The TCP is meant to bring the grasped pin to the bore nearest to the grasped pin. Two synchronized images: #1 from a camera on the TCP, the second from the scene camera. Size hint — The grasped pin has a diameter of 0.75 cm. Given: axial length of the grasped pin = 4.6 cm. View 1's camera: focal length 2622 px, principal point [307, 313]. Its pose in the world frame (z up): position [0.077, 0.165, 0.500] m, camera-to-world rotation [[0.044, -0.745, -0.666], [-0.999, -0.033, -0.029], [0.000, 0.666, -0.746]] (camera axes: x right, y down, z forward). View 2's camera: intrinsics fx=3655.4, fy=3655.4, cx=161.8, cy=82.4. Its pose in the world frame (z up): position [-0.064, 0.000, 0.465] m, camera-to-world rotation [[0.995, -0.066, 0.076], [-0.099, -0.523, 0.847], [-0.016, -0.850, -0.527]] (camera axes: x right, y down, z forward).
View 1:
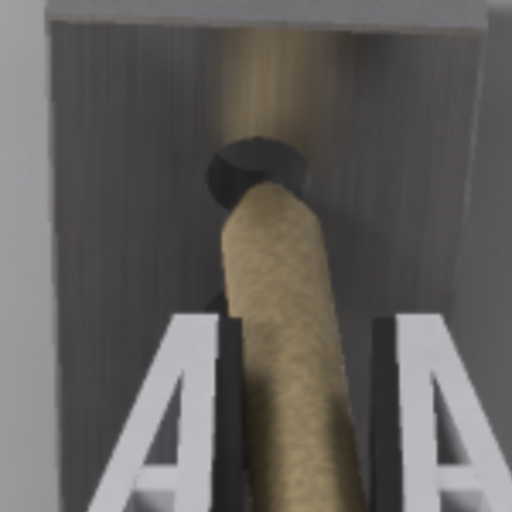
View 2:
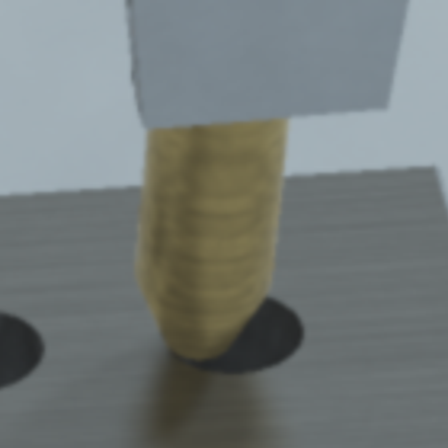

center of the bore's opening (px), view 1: [258, 178]
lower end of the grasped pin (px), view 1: [267, 203]
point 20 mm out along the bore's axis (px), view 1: [254, 360]
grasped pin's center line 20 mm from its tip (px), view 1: [289, 369]
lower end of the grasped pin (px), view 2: [196, 336]
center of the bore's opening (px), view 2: [233, 332]
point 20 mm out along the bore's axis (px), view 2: [231, 20]
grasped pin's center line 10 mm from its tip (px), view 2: [211, 193]
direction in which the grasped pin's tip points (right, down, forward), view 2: [-0.07, 0.80, 0.59]
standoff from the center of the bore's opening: 0.04 cm
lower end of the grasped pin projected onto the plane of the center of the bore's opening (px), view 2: [196, 342]
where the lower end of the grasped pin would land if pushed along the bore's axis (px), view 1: [267, 200]

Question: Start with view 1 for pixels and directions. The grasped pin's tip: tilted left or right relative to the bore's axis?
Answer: left

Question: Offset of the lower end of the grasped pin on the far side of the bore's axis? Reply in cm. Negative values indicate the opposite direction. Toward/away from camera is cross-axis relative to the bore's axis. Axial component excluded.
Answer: 0.21

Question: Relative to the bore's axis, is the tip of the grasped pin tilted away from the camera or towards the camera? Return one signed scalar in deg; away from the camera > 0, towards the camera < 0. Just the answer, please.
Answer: 4

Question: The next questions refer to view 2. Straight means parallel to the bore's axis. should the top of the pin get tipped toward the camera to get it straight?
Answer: no

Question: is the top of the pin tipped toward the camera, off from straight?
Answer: yes
